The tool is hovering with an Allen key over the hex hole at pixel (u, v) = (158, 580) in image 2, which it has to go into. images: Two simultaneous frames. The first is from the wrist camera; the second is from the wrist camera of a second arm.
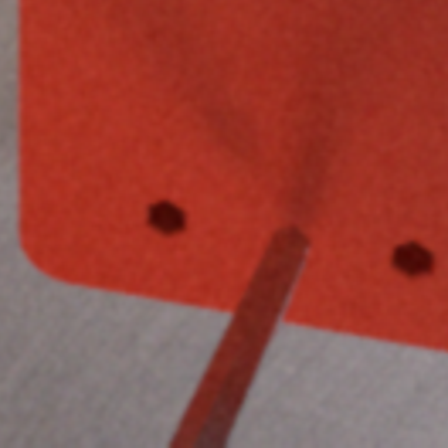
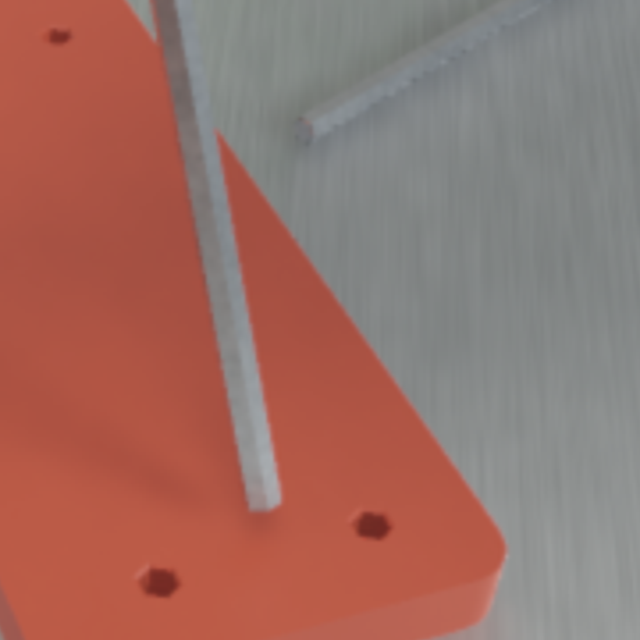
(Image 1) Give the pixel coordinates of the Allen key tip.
[291, 244]
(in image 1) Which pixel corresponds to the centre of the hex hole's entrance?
[165, 218]
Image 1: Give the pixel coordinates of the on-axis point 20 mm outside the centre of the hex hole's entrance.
[125, 425]
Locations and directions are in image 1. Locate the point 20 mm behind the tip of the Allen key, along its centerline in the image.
[249, 337]
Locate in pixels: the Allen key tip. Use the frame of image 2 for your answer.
[263, 504]
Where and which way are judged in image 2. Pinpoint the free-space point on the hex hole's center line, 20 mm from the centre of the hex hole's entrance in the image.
[176, 392]
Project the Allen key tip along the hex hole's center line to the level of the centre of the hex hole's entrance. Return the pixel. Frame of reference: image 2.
[259, 530]
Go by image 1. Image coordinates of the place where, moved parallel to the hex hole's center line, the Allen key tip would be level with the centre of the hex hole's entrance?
[294, 216]
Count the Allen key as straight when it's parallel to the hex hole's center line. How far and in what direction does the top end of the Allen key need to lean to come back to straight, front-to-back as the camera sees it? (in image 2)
19.0° toward the camera
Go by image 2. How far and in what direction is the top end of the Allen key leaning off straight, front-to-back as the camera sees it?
19.0° away from the camera
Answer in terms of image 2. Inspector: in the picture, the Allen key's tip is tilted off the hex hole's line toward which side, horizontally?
Right
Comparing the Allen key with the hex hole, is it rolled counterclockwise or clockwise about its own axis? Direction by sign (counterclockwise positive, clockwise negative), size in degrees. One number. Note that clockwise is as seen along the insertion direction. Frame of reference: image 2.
-7.0
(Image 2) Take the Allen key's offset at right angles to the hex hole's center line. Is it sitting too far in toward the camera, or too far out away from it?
Too far out away from it
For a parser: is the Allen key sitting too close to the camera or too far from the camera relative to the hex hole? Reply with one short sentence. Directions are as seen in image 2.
It is too far from the camera.
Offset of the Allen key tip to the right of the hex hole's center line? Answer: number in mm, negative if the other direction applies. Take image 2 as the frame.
+7.3
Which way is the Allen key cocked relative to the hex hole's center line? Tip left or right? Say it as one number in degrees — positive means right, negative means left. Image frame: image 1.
+7.0
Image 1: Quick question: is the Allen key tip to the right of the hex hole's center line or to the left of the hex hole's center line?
right
